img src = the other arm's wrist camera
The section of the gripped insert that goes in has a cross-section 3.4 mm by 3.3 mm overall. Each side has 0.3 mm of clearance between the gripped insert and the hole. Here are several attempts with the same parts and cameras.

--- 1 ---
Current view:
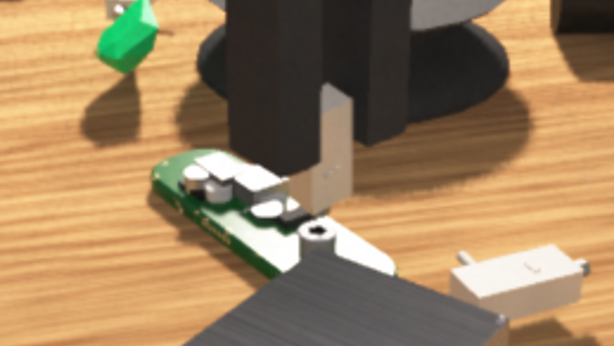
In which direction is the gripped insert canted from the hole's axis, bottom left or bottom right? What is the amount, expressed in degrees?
2° right

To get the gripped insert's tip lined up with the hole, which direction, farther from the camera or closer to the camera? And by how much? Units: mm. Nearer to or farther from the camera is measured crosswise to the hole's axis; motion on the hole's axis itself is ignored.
1.1 mm closer

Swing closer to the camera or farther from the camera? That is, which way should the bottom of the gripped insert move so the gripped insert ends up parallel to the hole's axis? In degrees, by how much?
10° closer
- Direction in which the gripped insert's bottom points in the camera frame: [0.05, 0.78, 0.62]

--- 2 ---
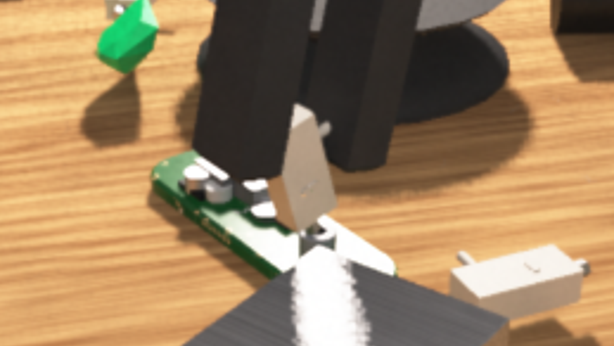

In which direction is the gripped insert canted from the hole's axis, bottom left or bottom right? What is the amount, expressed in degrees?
13° right

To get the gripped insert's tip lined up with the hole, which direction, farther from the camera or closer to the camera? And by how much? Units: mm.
1.5 mm farther

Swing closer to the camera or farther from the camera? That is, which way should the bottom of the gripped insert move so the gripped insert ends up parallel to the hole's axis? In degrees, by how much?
10° closer
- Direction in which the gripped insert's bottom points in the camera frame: [0.23, 0.76, 0.60]

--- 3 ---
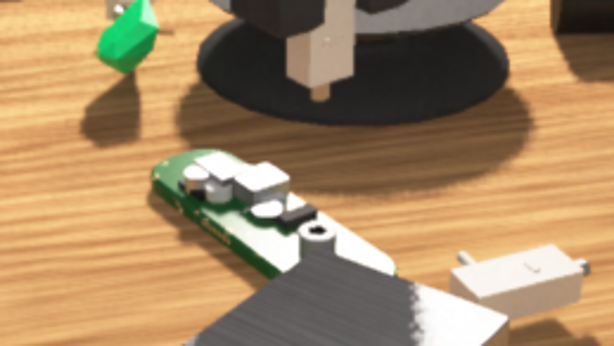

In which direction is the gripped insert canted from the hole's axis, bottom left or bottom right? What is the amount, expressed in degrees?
0°

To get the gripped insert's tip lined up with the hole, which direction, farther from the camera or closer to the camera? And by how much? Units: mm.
0.0 mm

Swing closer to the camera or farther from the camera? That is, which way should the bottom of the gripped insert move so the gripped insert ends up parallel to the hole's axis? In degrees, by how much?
0°
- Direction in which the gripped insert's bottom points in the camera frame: [0.01, 0.88, 0.48]

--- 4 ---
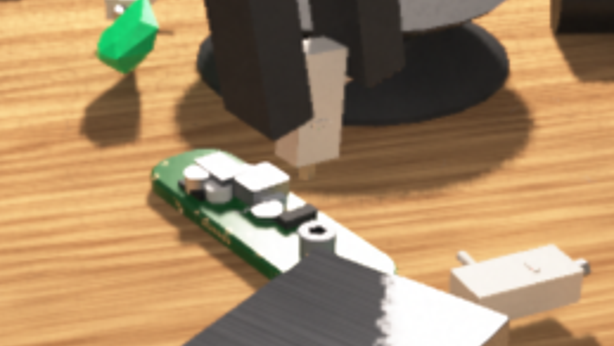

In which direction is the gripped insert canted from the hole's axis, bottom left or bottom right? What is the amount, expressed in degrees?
3° left

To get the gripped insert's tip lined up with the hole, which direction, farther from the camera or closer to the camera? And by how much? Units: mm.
2.6 mm closer

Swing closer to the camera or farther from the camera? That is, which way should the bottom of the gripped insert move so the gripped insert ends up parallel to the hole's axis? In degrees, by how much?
3° farther
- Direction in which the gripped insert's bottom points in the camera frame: [-0.05, 0.90, 0.44]

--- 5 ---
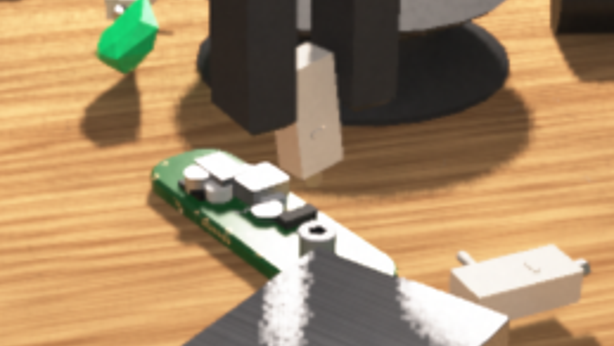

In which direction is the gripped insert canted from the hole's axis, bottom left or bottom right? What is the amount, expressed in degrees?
6° right

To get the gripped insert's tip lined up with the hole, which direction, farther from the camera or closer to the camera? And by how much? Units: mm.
0.7 mm farther

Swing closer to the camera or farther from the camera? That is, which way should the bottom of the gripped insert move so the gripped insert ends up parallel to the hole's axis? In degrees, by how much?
3° closer
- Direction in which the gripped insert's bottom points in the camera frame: [0.12, 0.85, 0.52]

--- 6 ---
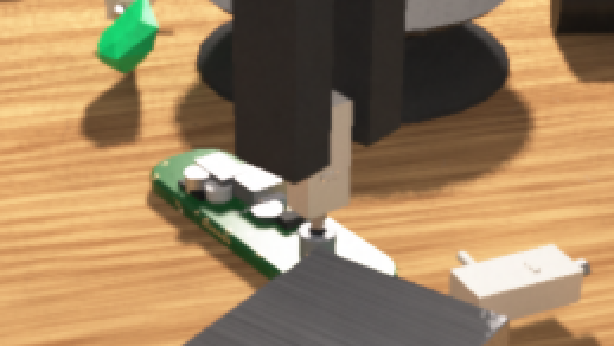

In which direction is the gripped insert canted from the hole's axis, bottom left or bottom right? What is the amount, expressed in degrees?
0°

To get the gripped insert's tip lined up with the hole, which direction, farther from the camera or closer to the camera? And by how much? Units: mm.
0.1 mm closer

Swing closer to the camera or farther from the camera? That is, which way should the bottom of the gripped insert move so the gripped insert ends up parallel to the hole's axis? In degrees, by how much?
0°
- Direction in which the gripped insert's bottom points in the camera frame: [0.01, 0.88, 0.48]

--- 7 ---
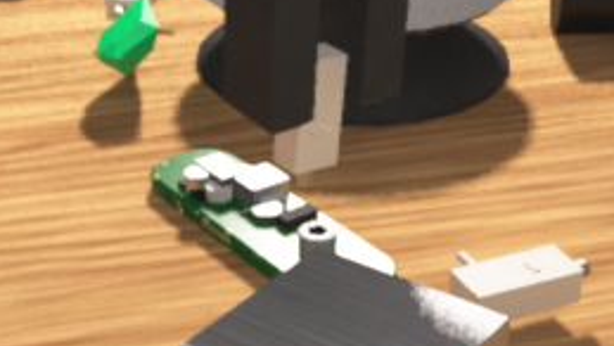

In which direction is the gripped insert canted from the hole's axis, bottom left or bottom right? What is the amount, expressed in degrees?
4° left

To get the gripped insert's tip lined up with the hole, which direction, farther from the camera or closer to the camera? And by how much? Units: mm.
0.1 mm closer

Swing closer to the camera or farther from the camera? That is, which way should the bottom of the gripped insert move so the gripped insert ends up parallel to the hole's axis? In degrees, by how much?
3° farther
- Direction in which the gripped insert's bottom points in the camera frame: [-0.06, 0.89, 0.44]

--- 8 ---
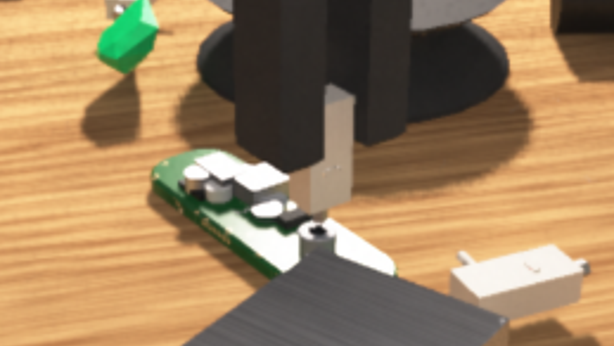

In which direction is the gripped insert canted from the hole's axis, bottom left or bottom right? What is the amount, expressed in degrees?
0°

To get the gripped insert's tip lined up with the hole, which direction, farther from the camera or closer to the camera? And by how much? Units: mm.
1.7 mm closer

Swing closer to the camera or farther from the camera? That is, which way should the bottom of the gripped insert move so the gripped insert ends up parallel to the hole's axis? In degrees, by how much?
0°
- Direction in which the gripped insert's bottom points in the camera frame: [0.01, 0.88, 0.48]
